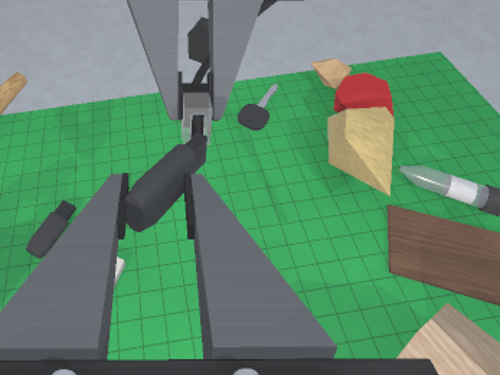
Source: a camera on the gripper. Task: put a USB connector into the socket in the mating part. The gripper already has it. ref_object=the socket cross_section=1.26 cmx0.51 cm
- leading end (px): (201, 147)
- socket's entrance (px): (197, 127)
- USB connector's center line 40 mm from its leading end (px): (138, 210)
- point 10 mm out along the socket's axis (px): (199, 141)
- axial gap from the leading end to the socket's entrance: 17.2 mm
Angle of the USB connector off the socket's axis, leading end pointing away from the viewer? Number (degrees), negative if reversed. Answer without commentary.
7
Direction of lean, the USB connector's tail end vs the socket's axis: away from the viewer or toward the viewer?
toward
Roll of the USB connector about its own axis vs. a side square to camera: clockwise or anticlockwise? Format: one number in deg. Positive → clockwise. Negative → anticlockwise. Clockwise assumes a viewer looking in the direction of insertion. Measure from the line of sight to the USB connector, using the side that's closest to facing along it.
-32
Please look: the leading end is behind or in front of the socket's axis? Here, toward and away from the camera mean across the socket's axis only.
in front
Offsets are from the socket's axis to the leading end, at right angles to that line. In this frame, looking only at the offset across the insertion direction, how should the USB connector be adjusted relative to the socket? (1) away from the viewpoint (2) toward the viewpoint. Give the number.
1
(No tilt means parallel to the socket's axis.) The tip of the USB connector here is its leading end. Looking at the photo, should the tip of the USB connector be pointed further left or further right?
It should be pointed further left.
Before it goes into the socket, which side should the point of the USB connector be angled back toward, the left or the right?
It should be angled back toward the left.
